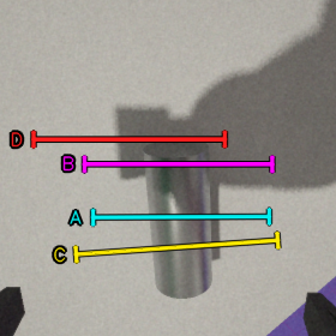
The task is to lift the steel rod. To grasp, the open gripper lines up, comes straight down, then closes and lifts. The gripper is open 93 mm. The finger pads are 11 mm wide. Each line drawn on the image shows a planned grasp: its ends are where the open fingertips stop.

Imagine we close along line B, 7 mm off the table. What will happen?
It's held firmly, and lifts cleanly.
